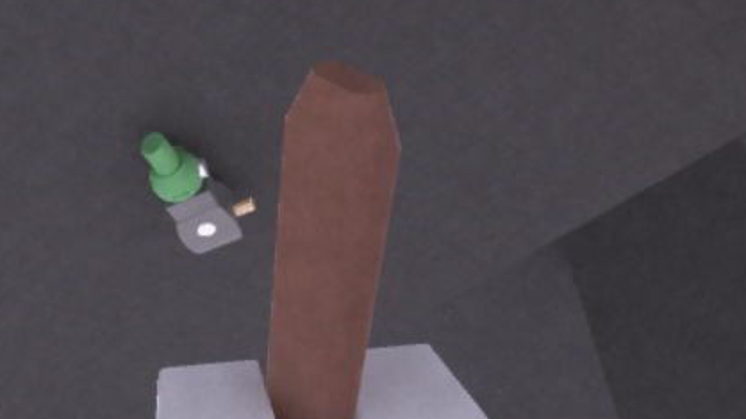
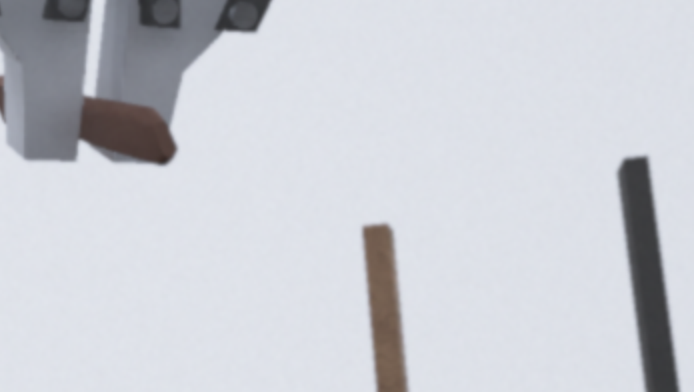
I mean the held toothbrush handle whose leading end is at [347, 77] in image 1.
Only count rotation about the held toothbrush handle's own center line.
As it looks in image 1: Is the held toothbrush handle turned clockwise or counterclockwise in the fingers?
Counterclockwise
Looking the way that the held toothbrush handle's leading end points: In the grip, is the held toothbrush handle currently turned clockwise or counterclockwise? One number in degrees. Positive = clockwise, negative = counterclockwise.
+29
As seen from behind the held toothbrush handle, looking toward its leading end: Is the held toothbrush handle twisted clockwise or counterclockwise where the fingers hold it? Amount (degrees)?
Clockwise, 29 degrees
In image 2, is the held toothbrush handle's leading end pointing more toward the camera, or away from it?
Toward
